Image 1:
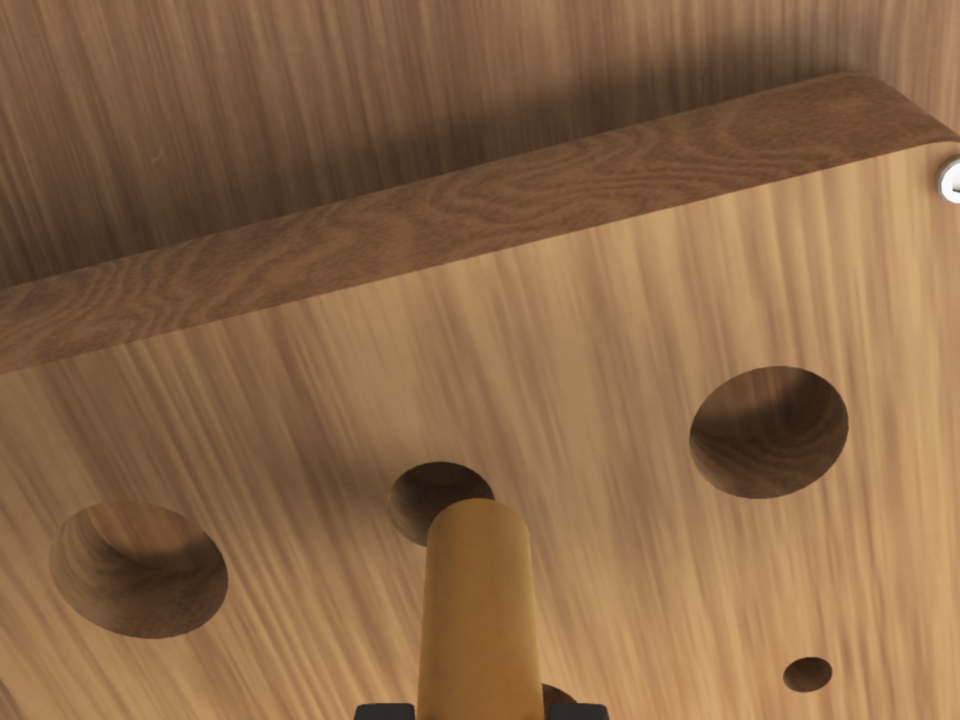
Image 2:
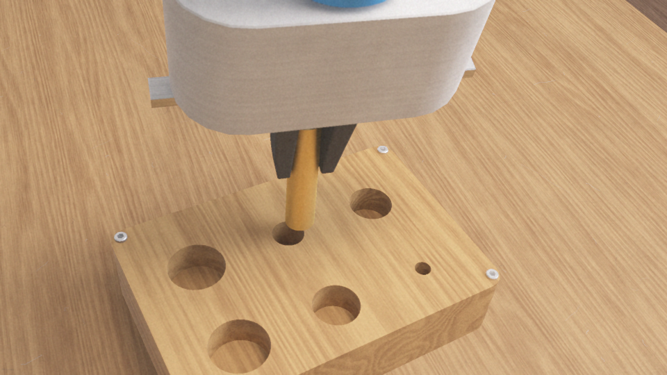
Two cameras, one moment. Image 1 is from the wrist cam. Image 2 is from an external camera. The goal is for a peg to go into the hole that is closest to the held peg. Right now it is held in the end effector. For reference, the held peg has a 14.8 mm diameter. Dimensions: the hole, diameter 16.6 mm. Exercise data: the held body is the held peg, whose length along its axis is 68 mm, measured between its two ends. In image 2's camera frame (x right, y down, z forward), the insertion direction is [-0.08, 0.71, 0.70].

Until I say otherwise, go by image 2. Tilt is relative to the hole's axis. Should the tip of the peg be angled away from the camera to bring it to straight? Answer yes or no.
yes
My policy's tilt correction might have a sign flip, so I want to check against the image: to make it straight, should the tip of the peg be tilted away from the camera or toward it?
The tip should be tilted away from the camera.
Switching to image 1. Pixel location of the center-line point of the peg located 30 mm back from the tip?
(479, 680)
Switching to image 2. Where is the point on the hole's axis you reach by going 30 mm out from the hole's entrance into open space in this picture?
(290, 192)
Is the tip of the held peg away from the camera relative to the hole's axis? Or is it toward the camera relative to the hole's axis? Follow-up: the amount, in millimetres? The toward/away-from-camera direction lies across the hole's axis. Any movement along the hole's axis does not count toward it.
away, 1.6 mm
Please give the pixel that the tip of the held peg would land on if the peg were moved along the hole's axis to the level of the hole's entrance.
(298, 231)
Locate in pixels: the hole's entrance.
(288, 233)
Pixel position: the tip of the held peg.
(299, 223)
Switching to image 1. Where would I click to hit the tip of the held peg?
(478, 532)
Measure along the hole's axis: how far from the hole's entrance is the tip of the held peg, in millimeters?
6.6 mm
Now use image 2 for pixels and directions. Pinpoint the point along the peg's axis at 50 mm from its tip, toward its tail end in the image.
(304, 146)
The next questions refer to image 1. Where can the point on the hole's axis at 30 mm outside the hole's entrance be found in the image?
(433, 649)
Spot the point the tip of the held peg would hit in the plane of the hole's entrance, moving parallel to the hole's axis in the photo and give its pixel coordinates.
(478, 505)
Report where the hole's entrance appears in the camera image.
(441, 506)
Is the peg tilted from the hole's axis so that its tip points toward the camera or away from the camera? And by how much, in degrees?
away, 2°
